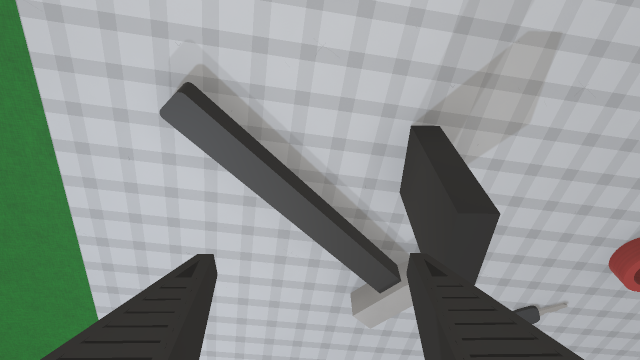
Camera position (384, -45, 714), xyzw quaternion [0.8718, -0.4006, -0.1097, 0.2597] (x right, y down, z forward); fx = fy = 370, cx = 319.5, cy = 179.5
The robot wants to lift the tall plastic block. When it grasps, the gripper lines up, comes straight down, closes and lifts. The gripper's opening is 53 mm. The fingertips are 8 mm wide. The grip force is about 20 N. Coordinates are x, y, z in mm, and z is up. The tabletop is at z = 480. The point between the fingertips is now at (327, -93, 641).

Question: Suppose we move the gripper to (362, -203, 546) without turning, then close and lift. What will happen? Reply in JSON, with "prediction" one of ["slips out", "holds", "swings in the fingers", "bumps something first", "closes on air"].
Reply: {"prediction": "bumps something first"}

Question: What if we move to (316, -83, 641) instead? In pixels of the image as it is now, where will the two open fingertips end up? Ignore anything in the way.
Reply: (165, 269) and (357, 268)

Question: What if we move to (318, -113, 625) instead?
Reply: (262, 271) and (416, 271)

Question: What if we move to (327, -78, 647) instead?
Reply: (156, 255) and (373, 255)

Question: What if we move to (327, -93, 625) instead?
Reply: (226, 227) and (397, 226)

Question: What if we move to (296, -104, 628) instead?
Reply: (203, 302) and (356, 301)

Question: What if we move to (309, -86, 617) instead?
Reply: (186, 231) and (341, 230)

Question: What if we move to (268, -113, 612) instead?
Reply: (196, 314) and (321, 313)
